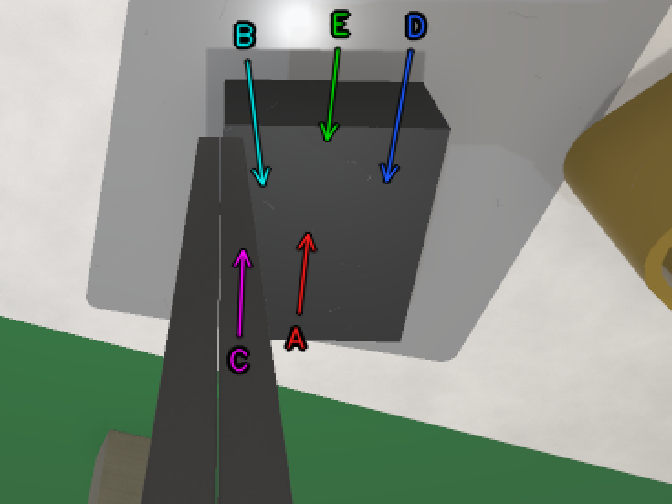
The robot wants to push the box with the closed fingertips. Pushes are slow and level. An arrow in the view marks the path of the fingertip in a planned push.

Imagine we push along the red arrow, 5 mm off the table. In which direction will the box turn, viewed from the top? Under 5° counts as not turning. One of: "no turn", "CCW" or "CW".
no turn
